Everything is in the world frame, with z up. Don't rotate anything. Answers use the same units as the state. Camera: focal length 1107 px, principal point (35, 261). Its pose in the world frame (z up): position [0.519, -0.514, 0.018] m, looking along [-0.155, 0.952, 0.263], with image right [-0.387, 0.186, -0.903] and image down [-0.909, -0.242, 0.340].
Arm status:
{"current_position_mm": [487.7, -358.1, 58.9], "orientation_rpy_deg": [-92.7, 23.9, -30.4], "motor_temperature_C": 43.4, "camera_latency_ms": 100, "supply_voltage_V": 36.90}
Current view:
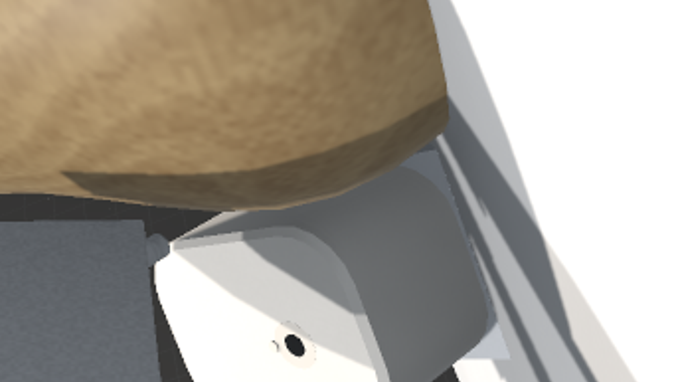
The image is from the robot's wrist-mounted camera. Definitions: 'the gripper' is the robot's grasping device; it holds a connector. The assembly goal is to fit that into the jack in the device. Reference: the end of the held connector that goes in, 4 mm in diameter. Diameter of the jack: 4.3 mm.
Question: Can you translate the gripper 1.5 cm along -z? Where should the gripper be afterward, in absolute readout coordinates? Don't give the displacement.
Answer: [487.7, -358.1, 43.9]
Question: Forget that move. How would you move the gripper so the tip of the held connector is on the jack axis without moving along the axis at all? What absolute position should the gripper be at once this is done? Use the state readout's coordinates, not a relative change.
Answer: [460.8, -357.2, 59.8]
